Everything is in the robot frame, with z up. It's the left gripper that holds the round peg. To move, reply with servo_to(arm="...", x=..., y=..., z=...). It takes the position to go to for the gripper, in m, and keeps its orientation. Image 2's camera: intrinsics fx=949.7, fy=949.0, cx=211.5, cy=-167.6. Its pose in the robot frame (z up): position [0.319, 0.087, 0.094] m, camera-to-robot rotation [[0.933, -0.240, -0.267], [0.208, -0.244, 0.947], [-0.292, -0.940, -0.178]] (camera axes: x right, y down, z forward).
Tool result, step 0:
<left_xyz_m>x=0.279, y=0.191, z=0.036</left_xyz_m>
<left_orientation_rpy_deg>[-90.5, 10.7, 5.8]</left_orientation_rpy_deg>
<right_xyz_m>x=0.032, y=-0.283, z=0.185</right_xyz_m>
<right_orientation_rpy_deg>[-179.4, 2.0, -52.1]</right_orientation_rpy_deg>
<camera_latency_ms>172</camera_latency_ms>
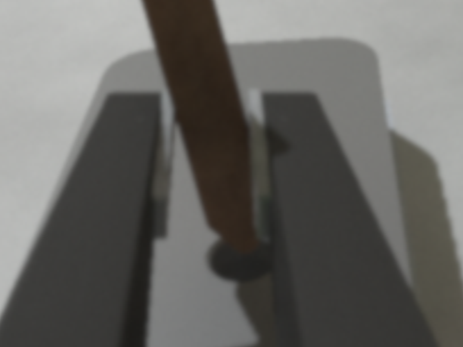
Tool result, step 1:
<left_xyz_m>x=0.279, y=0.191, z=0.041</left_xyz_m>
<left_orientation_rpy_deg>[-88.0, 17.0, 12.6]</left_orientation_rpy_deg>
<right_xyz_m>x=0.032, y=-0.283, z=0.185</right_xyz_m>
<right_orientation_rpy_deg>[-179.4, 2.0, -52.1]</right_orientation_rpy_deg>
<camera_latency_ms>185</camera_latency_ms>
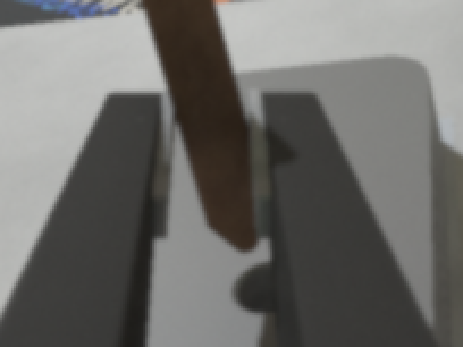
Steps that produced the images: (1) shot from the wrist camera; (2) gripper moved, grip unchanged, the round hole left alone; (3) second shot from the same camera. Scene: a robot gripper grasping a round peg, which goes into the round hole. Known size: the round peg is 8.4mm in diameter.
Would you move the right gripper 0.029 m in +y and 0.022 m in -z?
servo_to(arm="right", x=0.032, y=-0.254, z=0.163)
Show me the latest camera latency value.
185 ms
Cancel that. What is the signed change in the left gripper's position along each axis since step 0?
x=0.000, y=0.000, z=0.005
